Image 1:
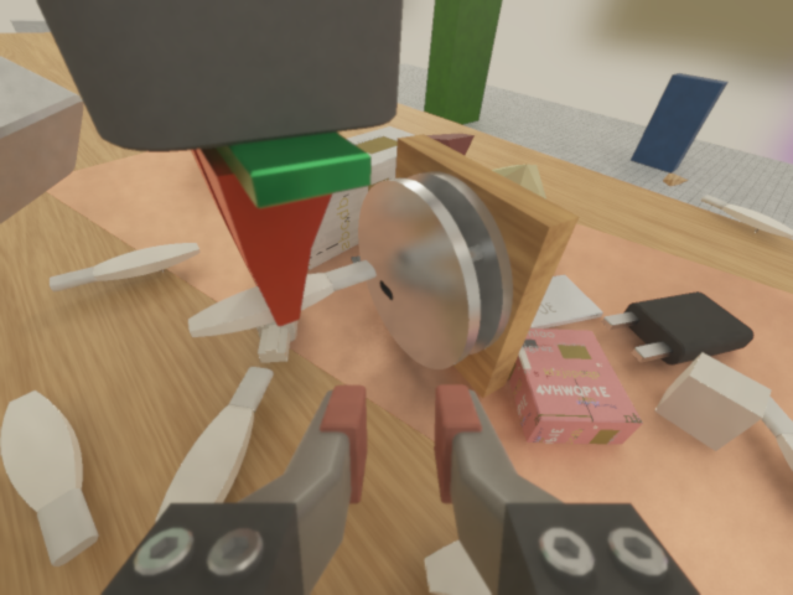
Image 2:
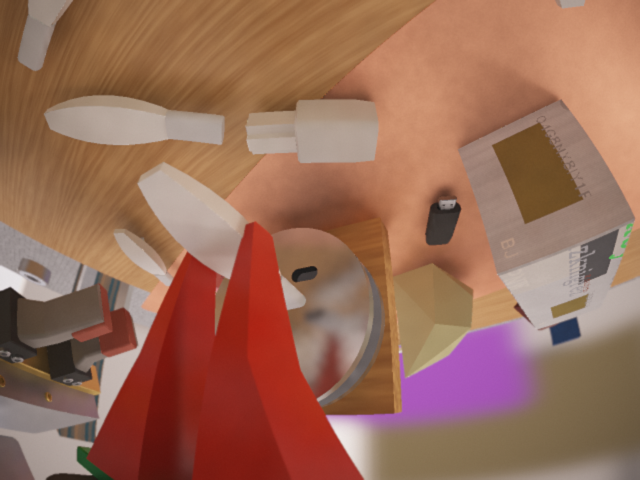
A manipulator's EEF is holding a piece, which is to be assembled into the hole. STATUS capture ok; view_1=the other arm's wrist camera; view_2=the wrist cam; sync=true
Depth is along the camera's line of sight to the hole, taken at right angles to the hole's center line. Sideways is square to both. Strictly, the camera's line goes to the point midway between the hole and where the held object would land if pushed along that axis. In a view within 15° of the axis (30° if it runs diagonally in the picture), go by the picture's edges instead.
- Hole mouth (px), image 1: (386, 290)
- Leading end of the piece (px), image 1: (370, 268)
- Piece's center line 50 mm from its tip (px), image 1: (245, 309)
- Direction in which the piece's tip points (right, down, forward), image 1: [0.88, -0.33, 0.35]
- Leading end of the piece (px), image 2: (293, 303)
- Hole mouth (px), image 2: (304, 274)
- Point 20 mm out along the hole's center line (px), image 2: (276, 252)
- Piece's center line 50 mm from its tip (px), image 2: (202, 223)
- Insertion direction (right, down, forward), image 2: [0.44, 0.46, 0.77]
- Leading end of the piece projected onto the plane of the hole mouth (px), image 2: (303, 309)
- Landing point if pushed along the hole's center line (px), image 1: (387, 263)
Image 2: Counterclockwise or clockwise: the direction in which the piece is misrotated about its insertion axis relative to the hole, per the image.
counterclockwise
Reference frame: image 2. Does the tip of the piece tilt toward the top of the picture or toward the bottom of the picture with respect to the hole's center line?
Down
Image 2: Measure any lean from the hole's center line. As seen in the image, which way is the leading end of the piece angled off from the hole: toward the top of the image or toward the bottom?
bottom
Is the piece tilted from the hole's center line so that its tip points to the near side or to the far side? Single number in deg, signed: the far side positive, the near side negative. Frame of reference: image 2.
1
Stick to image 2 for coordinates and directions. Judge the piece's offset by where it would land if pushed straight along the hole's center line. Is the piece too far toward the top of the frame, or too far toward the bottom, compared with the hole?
Too far toward the bottom
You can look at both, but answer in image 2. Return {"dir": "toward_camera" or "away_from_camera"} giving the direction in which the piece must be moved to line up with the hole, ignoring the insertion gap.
{"dir": "away_from_camera"}
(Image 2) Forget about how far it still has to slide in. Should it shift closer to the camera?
No
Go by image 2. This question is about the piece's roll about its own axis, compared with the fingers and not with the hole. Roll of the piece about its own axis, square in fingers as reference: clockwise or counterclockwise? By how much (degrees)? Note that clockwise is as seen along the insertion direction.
Counterclockwise, 6 deg
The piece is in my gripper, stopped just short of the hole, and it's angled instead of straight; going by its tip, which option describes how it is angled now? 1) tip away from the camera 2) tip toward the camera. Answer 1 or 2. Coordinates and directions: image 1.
2
